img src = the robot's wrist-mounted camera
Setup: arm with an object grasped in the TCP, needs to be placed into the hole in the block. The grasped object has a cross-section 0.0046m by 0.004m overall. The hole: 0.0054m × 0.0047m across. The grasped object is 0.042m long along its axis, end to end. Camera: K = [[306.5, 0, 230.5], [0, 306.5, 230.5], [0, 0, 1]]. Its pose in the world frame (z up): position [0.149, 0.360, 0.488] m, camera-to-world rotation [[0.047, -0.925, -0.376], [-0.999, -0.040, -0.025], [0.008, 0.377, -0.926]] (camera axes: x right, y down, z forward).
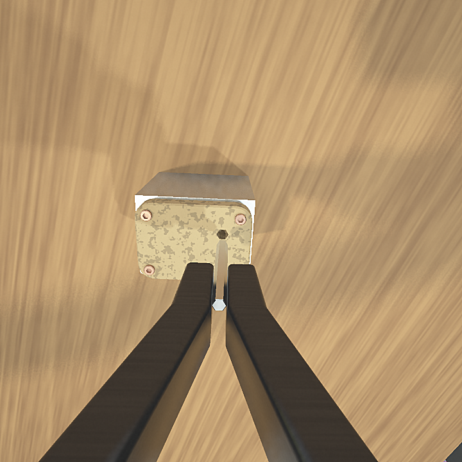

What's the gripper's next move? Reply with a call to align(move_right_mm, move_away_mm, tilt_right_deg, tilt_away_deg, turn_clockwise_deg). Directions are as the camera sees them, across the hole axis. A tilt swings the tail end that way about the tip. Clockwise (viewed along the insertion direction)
align(-0.1, 0.0, 0, 0, 0)

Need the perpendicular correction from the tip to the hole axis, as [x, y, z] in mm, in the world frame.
[0.0, 0.1, 0.0]

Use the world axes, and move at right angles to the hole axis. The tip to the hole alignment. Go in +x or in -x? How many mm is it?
0 mm

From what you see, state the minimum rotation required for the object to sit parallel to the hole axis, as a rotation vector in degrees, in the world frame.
[0, 0, 0]
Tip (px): [222, 244]
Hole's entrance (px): [222, 234]
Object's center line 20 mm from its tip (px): [221, 268]
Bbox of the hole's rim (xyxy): [216, 229, 228, 239]
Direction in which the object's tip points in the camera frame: [0.00, -0.38, 0.93]
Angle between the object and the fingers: 7 degrees
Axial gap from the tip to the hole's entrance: 11 mm
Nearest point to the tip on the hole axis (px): [222, 244]
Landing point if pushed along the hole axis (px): [222, 234]
